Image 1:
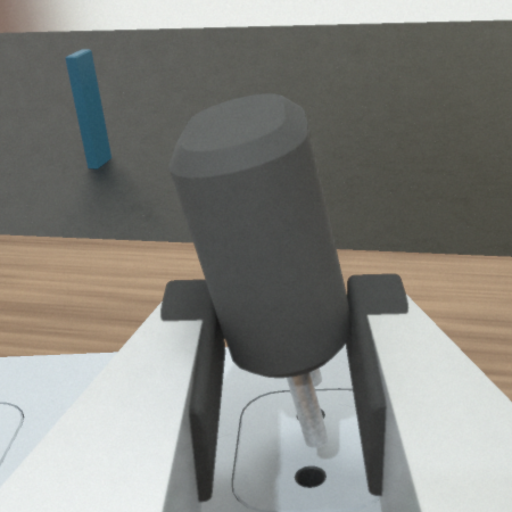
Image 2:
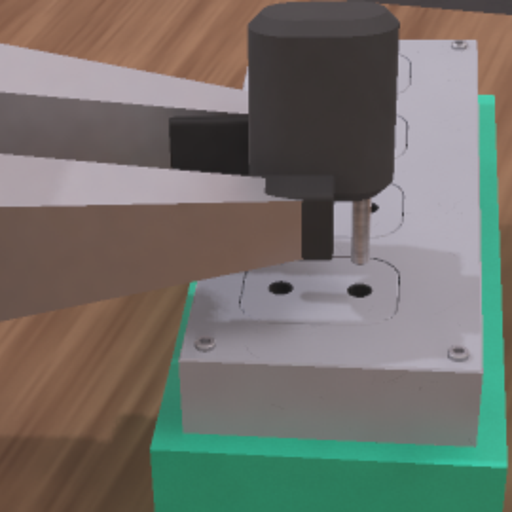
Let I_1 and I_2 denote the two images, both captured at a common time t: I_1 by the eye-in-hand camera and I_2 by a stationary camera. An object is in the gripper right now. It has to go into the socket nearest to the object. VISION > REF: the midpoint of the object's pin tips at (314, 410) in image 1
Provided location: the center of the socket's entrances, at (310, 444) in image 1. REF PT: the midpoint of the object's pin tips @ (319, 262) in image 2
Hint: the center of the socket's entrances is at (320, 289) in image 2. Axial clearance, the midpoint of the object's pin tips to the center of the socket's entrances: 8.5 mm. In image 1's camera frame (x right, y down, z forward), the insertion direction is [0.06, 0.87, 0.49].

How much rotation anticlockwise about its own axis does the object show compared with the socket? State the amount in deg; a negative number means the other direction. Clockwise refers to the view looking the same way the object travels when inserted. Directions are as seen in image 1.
+3
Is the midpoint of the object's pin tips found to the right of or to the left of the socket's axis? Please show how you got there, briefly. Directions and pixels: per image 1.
Tip at (314, 410), socket at (310, 444)
Gap along the axis ≈ 8.5 mm
Pushed straight in, it lands at (316, 444)
Its miss has a component of 6.4 px to the right
Scale that way ≈ 4.94 px/mm
Offset = 6.4 / 4.94 = 1.3 mm
So: right
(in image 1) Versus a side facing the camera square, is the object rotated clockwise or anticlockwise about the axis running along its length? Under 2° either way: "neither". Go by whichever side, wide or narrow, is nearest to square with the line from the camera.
clockwise
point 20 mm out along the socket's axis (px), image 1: (304, 362)
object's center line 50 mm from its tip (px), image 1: (249, 175)
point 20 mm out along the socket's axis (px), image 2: (320, 217)
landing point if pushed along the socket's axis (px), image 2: (319, 292)
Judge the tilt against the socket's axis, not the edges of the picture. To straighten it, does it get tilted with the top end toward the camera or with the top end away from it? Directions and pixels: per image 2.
Top toward
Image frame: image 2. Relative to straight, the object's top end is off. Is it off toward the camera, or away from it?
away
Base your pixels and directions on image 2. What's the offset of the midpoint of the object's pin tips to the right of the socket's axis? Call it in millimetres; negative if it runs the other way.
-0.1
